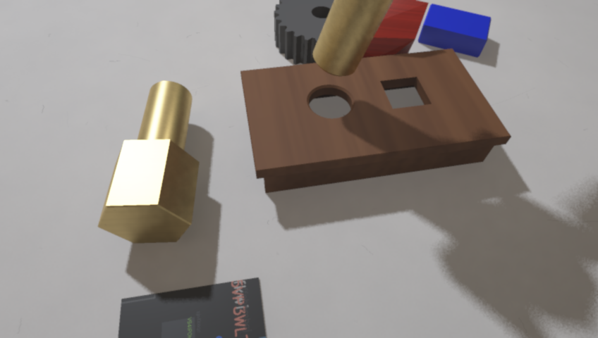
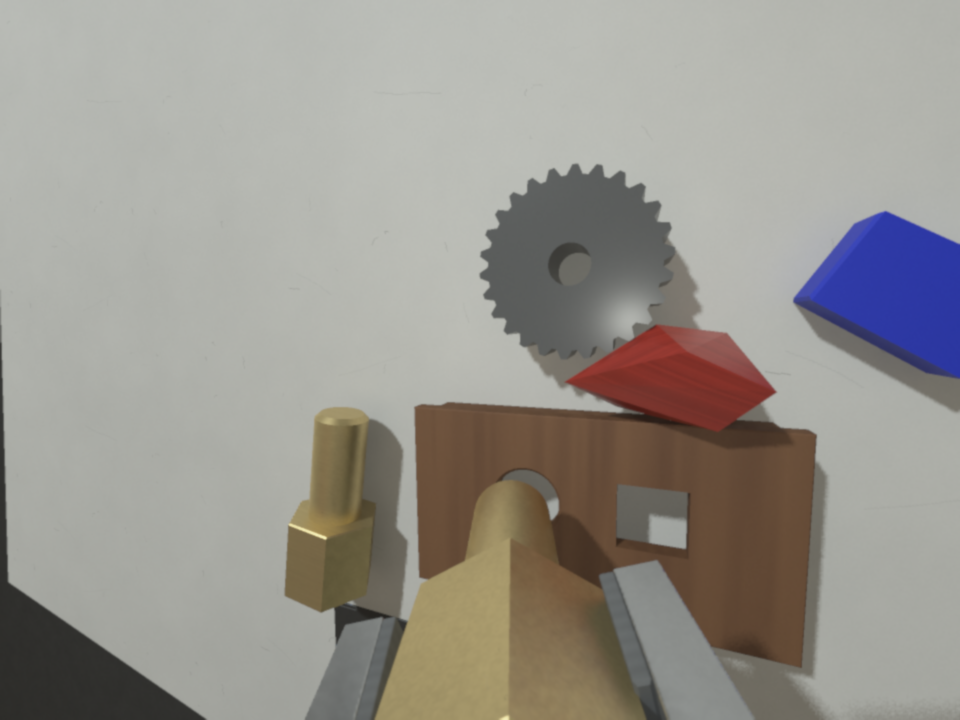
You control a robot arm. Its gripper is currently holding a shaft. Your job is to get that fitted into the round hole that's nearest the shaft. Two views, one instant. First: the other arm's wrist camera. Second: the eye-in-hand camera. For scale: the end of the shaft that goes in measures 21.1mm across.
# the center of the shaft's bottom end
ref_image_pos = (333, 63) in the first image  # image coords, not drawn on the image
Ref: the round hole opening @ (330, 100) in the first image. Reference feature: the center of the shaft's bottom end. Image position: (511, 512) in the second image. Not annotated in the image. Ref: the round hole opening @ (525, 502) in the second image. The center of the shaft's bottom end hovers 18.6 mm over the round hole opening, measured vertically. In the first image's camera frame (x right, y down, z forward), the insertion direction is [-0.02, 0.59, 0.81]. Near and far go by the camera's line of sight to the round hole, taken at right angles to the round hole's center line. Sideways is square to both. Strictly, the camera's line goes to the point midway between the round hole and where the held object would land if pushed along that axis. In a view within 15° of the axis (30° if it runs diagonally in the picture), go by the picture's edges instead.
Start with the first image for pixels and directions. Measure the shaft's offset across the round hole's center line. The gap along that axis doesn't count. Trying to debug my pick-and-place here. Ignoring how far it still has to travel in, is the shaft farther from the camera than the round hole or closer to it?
Farther
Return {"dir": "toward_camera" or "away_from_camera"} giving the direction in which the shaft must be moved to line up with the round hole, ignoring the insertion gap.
{"dir": "toward_camera"}
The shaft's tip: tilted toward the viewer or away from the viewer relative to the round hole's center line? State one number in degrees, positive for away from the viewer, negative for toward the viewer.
-4
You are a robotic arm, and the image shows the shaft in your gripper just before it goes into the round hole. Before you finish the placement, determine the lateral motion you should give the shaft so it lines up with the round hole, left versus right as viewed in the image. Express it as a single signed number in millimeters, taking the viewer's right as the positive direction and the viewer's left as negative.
+1 mm
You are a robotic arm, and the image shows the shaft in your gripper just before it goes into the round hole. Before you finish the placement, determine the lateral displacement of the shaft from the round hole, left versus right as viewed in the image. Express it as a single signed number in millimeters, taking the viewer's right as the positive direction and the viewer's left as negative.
-1 mm
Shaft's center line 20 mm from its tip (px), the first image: (350, 25)
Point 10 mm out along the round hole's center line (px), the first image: (332, 85)
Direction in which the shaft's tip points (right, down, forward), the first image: [-0.29, 0.58, 0.76]
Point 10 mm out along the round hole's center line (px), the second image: (517, 516)
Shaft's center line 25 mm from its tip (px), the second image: (511, 567)
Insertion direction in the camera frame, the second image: [0.35, -0.09, 0.93]
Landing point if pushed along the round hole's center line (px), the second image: (527, 487)
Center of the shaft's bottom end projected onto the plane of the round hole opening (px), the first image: (329, 93)
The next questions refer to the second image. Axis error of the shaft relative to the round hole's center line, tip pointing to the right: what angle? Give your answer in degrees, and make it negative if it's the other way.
-15
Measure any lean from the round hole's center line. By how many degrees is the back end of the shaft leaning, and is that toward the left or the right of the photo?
15°, toward the right.
